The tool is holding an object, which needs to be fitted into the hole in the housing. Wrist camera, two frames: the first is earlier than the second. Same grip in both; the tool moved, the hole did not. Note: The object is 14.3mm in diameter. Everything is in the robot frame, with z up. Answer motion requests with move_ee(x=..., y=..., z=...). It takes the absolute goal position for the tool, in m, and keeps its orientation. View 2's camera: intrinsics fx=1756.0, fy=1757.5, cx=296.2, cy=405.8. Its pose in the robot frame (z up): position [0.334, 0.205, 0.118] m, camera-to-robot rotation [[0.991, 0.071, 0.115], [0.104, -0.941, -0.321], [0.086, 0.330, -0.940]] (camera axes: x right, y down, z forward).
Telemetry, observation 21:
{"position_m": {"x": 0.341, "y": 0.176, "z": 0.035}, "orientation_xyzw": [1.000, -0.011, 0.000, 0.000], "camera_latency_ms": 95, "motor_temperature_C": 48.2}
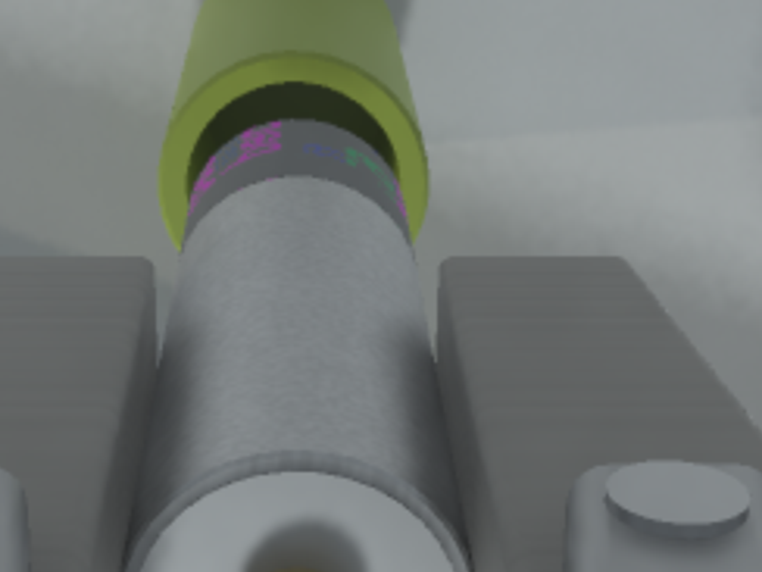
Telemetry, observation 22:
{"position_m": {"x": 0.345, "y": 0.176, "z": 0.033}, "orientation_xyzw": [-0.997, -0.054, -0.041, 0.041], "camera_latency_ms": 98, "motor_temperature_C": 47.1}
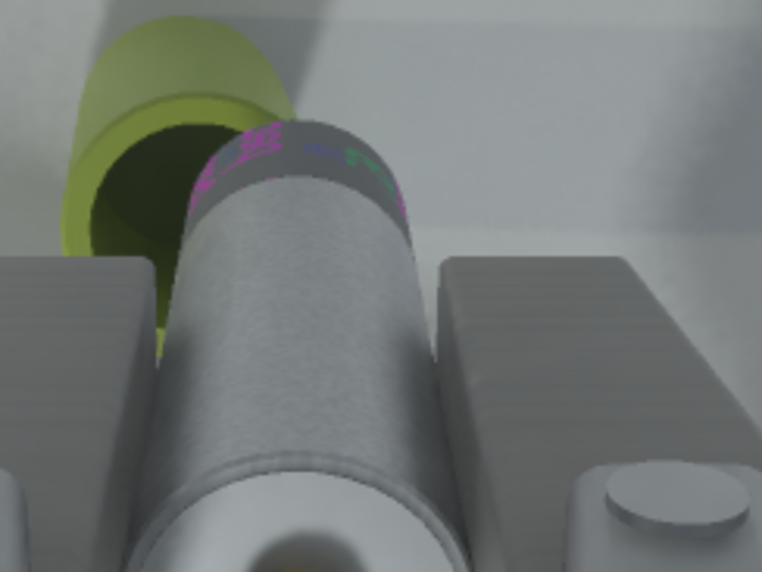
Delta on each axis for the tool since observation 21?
{"x": 0.004, "y": 0.000, "z": -0.002}

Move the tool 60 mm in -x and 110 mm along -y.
move_ee(x=0.285, y=0.066, z=0.033)
